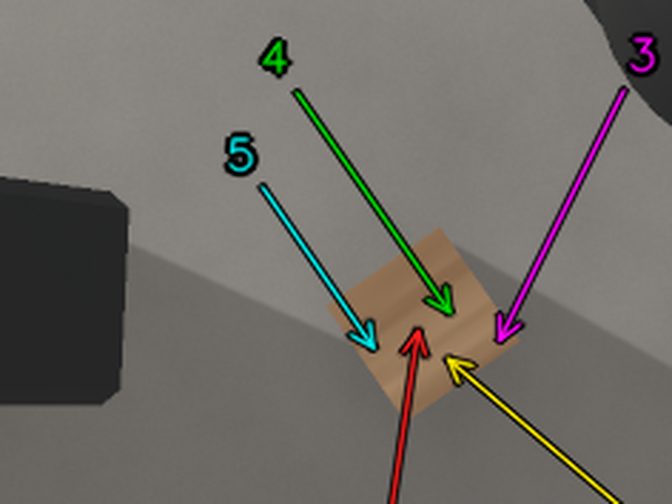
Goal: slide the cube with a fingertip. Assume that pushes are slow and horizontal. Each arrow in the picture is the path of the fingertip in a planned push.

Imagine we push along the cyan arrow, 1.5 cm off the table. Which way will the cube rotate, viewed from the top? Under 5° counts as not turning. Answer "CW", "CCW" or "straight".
CCW
